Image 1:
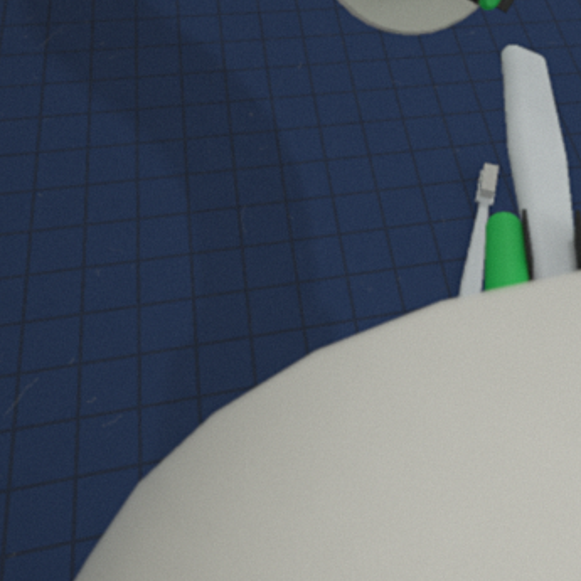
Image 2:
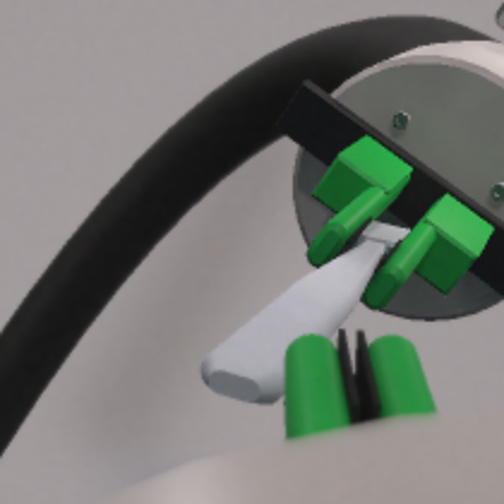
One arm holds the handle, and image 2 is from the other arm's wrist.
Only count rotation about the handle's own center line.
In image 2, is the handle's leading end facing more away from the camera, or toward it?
Toward
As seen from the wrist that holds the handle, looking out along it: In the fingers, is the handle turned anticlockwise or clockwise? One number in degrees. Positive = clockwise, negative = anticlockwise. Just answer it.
23
